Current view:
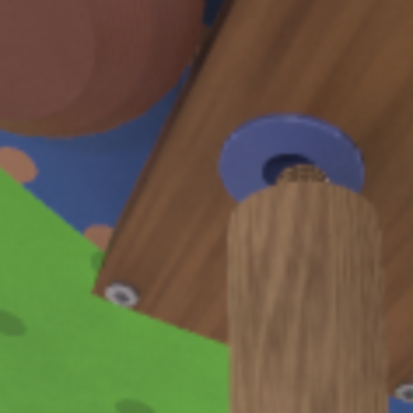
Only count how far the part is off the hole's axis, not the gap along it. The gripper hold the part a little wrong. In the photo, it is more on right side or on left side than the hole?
Right side

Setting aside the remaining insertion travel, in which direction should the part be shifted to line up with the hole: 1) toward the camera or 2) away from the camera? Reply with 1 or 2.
2

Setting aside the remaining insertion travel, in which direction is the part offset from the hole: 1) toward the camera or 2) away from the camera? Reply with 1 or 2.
1

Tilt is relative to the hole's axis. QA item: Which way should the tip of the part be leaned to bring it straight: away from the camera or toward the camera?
The tip should be leaned 4° away from the camera.

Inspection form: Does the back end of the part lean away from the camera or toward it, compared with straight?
The back end leans 4° away from the camera.

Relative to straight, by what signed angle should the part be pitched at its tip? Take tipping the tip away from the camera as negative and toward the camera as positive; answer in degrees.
-4°

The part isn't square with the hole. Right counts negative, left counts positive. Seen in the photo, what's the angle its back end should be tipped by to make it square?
7°

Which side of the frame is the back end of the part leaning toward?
Right
